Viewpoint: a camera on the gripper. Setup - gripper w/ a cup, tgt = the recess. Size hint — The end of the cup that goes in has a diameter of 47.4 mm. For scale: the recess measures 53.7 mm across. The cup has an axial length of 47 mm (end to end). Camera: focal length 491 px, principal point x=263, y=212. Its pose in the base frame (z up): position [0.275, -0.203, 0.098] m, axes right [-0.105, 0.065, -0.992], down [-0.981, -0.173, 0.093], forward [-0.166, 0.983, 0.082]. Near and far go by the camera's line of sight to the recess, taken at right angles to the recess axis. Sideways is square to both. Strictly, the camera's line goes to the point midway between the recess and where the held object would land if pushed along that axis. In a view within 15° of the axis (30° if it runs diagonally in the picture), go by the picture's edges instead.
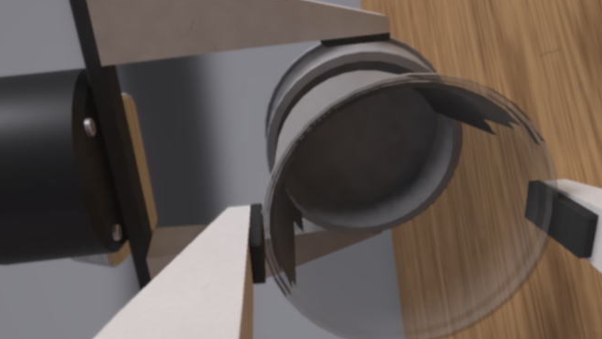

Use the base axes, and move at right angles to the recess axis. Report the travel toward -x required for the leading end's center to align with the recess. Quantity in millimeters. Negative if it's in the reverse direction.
3.0

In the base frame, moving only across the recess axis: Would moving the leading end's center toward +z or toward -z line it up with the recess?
-z

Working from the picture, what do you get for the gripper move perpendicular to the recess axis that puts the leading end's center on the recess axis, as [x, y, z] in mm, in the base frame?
[-3.0, 0.9, -1.8]

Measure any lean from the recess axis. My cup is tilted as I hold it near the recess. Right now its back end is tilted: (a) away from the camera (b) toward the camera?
b

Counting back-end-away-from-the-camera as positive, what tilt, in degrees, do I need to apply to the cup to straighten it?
4 degrees

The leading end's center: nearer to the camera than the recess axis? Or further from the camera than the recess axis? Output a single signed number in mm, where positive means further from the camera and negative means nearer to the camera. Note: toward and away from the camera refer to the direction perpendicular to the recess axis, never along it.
-3.5

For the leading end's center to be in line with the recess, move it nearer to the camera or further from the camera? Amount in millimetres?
further, 3.5 mm

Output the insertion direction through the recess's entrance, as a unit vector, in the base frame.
[0.30, 0.95, -0.04]

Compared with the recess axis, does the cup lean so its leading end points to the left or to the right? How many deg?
left, 6 deg

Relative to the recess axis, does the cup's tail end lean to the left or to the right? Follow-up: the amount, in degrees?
right, 6 deg
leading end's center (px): x=360, y=158
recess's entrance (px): x=362, y=150
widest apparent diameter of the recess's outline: 180 px
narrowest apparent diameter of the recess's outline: 163 px
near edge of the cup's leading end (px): x=335, y=76
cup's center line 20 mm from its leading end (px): x=376, y=180
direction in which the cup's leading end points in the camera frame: [0.00, -0.37, 0.93]
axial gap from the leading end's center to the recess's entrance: 13.9 mm
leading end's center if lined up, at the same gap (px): x=367, y=167
